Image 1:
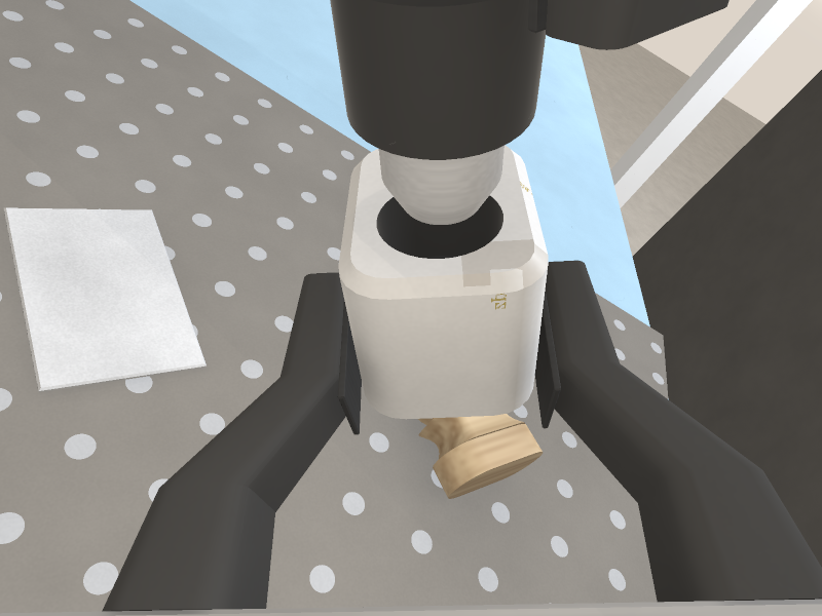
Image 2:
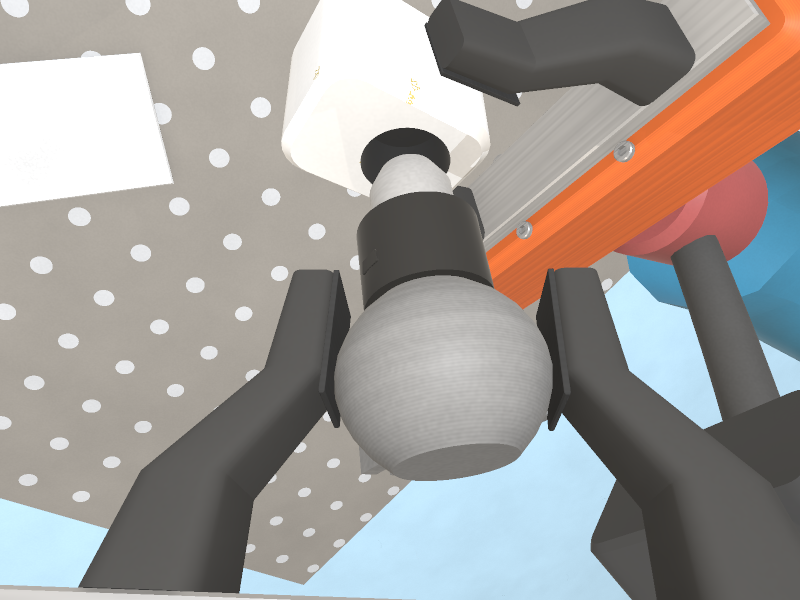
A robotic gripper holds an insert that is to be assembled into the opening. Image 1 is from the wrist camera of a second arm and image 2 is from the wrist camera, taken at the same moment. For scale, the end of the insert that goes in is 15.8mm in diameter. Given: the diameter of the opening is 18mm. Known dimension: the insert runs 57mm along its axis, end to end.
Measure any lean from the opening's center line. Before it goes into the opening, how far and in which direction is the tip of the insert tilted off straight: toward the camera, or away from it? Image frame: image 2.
2° toward the camera

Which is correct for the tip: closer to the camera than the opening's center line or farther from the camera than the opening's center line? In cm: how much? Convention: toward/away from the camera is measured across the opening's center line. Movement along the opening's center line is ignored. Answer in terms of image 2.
Closer, 0.03 cm
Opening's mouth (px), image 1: (439,217)
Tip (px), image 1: (441,197)
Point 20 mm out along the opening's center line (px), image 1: (432,79)
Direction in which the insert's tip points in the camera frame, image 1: [0.05, 0.64, 0.77]
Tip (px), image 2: (407,174)
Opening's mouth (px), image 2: (405,163)
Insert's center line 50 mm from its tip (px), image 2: (448,418)
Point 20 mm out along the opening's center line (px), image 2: (408,242)
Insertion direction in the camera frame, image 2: [-0.02, -0.84, 0.54]
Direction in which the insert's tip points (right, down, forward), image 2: [-0.12, -0.85, 0.51]
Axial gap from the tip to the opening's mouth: 0.34 cm
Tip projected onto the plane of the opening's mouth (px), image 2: (406,162)
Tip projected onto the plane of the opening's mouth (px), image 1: (442,218)
